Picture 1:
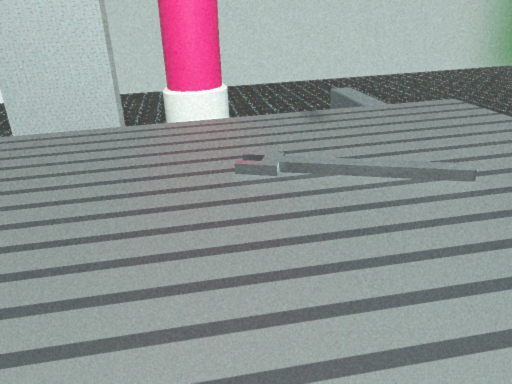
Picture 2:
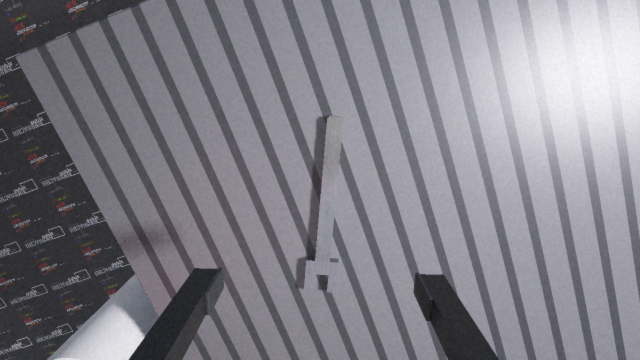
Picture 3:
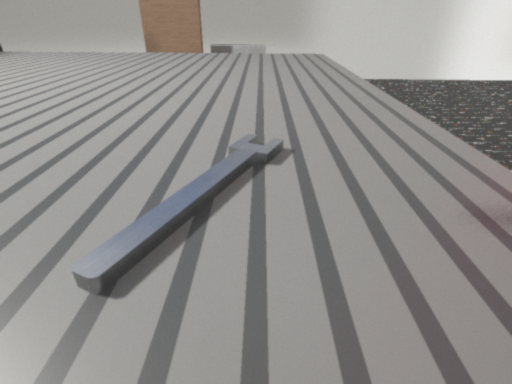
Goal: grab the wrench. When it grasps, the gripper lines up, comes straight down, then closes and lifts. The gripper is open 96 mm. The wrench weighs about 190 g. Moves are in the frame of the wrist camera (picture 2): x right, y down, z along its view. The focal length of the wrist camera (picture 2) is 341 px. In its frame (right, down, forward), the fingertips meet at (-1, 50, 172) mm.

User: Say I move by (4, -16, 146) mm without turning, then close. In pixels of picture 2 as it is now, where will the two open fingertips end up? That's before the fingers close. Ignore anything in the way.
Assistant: (272, 215) and (375, 218)

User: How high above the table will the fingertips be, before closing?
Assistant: 12 mm

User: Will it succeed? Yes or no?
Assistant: No

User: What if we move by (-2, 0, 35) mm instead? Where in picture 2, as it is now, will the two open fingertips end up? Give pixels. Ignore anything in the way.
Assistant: (237, 260) and (395, 265)

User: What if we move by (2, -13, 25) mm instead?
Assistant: (238, 242) and (404, 246)
